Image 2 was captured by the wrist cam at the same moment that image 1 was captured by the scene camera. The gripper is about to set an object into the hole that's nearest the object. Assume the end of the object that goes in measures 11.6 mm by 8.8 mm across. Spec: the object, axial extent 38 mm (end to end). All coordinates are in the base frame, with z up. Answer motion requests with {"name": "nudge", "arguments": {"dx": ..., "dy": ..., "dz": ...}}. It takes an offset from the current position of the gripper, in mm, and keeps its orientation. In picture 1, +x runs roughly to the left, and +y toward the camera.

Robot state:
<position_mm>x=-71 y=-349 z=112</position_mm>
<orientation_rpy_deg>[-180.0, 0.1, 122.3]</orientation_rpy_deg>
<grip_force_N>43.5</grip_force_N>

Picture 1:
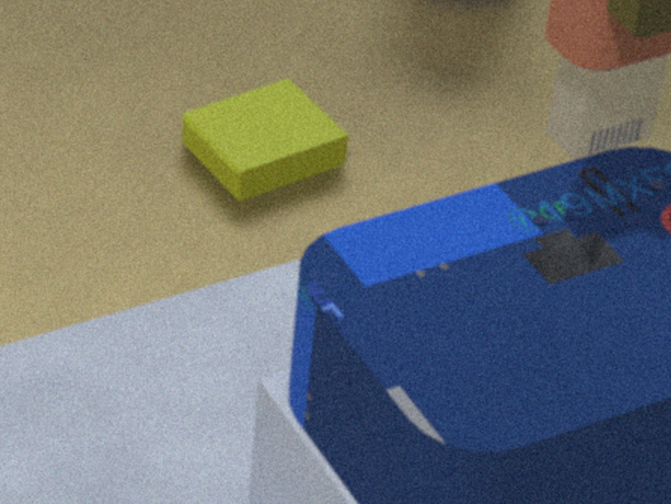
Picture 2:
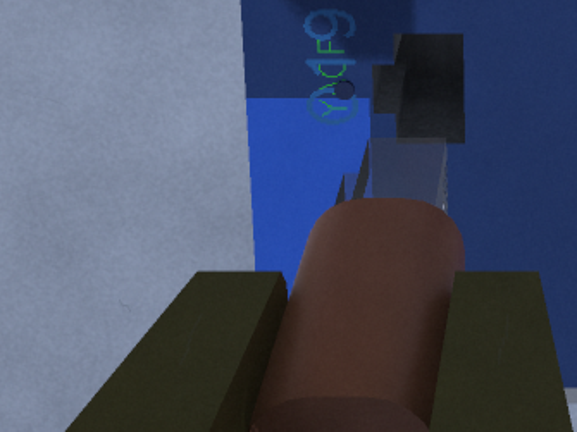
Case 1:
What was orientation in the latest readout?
[-180.0, 0.1, 122.3]
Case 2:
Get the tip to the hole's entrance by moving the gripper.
{"name": "nudge", "arguments": {"dx": 0, "dy": 0, "dz": -20}}
